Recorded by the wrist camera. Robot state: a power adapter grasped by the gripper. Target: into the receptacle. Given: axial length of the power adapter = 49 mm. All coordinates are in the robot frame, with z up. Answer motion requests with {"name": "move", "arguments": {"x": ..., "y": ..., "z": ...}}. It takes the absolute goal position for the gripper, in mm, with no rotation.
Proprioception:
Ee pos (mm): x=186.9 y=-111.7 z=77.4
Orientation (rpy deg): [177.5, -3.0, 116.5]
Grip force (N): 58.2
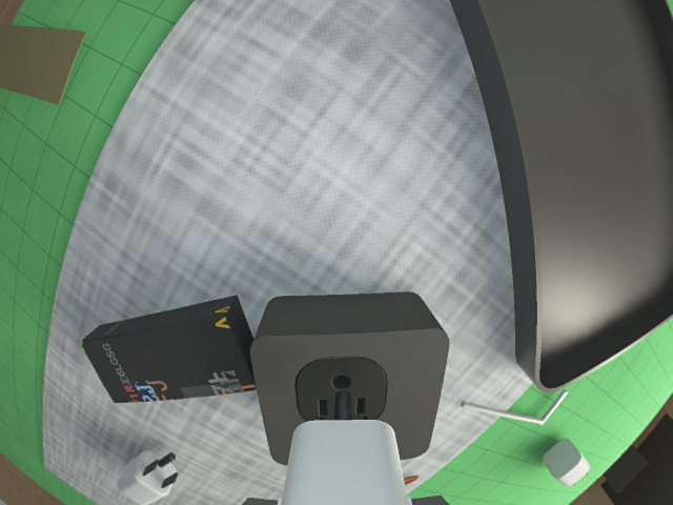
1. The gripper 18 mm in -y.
{"name": "move", "arguments": {"x": 186.9, "y": -129.7, "z": 77.4}}
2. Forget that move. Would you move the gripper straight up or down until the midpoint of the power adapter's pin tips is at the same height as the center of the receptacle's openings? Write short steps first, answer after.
Now at x=186.9 y=-111.7 z=77.4
Move by x=0.0 y=0.0 z=-12.3
x: 186.9 + 0.0 = 186.9
y: -111.7 + 0.0 = -111.7
z: 77.4 - 12.3 = 65.1
Final answer: {"name": "move", "arguments": {"x": 186.9, "y": -111.7, "z": 65.1}}
